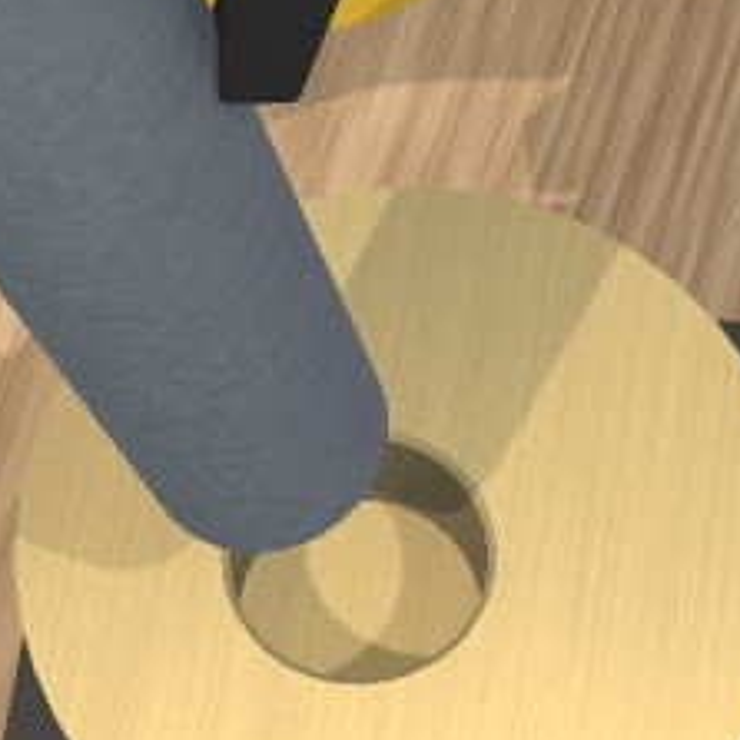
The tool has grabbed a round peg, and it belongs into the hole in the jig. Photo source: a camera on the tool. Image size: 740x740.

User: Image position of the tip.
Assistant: (263, 434)
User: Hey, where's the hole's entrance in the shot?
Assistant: (357, 553)
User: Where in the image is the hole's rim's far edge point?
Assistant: (348, 435)
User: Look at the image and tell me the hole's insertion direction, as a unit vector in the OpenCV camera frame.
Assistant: [0.17, 0.28, 0.95]
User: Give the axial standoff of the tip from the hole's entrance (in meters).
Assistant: 0.0267 m
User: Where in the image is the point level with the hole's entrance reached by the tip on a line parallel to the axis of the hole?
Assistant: (276, 545)
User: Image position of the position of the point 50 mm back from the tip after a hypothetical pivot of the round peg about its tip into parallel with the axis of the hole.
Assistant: (227, 123)
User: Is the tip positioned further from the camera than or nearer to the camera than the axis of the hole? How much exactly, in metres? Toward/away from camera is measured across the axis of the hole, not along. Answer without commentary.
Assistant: Further, 0.0013 m
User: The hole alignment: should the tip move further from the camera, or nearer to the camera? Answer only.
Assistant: Nearer
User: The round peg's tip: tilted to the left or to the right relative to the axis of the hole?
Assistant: Right
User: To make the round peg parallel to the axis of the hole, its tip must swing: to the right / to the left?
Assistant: Left
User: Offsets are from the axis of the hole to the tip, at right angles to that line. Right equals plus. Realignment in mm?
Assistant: 6.9 mm
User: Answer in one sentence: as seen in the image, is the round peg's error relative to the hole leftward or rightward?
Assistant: Its error is leftward.
